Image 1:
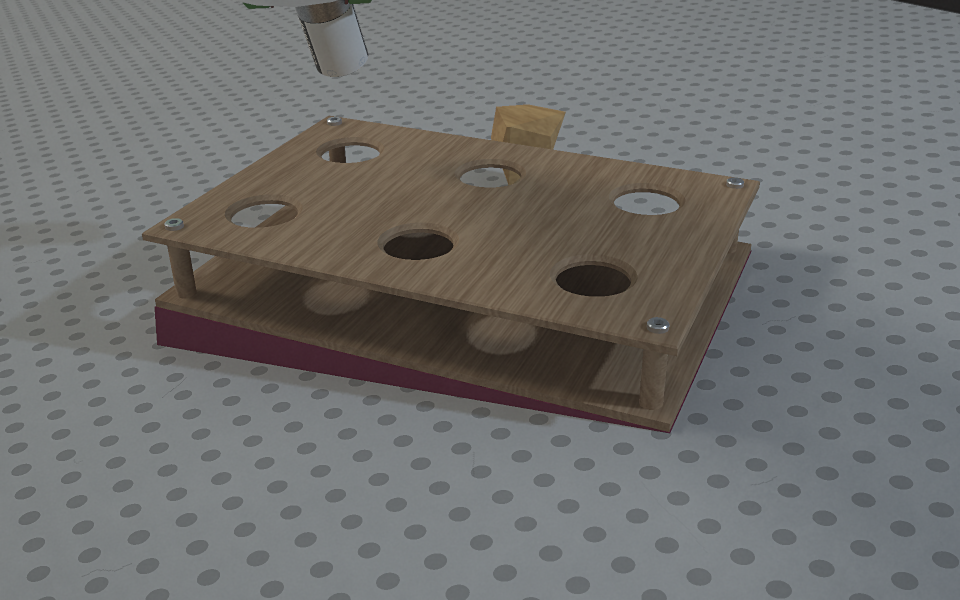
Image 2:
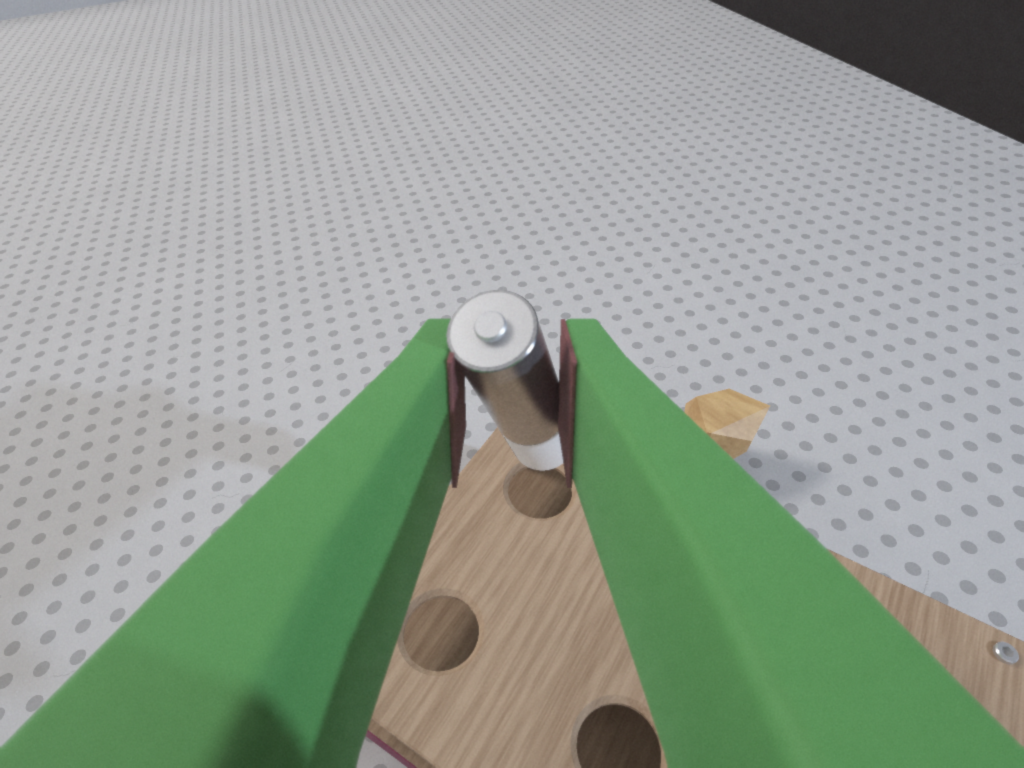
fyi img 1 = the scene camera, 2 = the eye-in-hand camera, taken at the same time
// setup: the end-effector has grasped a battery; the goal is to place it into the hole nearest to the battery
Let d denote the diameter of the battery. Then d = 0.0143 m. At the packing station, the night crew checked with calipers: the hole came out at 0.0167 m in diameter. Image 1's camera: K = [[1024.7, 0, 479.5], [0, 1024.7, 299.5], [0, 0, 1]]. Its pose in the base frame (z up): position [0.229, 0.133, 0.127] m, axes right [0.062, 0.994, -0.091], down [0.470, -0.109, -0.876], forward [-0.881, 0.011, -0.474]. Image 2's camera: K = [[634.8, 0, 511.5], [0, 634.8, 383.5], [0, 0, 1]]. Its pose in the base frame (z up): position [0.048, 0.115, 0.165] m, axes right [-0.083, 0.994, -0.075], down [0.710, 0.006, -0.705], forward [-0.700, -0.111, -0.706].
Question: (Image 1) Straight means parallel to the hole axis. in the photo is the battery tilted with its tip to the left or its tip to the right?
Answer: right

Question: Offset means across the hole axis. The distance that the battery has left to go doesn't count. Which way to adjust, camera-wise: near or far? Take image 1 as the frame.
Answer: Far.

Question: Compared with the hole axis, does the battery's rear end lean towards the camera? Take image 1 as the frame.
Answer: yes

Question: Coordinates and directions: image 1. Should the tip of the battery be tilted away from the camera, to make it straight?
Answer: No
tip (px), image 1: (342, 61)
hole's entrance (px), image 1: (350, 149)
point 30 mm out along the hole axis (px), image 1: (341, 44)
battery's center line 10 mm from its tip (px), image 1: (332, 29)
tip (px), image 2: (543, 439)
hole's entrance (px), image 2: (540, 488)
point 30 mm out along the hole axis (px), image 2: (544, 413)
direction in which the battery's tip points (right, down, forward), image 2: [0.20, 0.41, 0.89]
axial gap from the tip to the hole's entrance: 27 mm
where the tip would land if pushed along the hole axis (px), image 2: (539, 504)
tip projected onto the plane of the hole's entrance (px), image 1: (350, 156)
